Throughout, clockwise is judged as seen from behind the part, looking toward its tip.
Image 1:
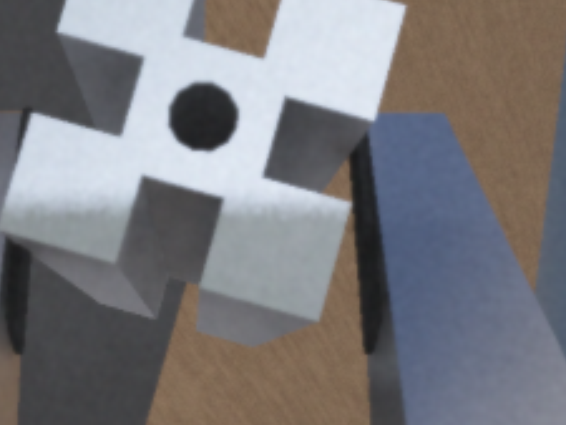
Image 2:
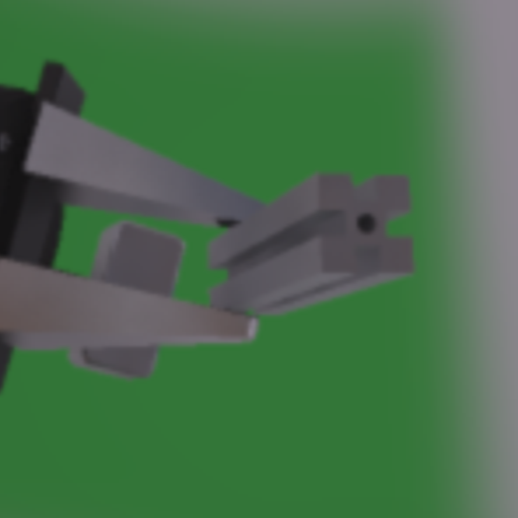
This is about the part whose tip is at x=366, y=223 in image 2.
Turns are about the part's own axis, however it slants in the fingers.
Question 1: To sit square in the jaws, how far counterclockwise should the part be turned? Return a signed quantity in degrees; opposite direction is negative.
16
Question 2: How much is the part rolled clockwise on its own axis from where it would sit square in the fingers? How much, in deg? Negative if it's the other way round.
16
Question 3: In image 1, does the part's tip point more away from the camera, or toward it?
away
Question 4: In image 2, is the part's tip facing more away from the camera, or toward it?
toward
